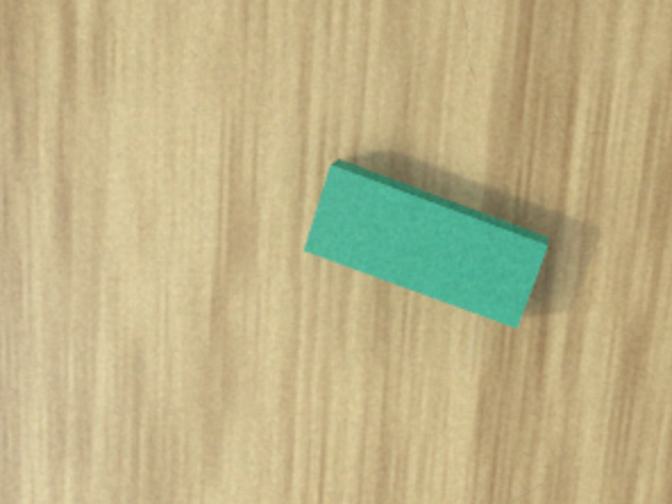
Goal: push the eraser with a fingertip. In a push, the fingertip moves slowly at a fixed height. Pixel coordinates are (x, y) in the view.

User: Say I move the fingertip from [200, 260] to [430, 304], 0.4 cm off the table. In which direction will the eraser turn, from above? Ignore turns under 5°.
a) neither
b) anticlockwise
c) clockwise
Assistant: a
